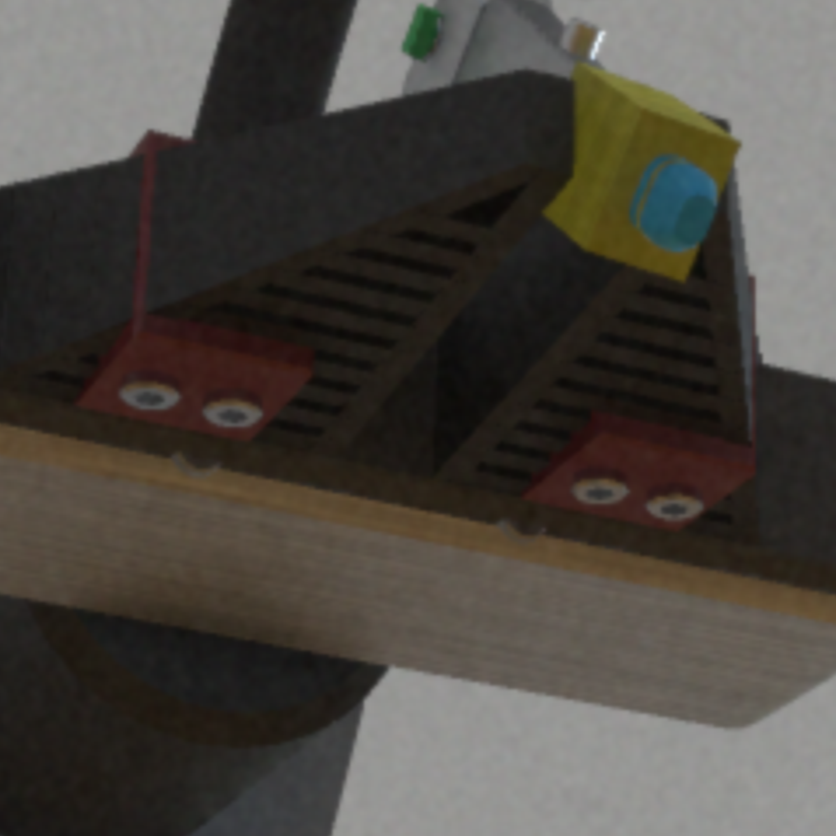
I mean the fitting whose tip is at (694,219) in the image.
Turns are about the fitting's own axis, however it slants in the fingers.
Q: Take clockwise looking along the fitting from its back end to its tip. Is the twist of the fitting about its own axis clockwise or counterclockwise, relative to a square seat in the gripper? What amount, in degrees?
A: 4.5° counterclockwise
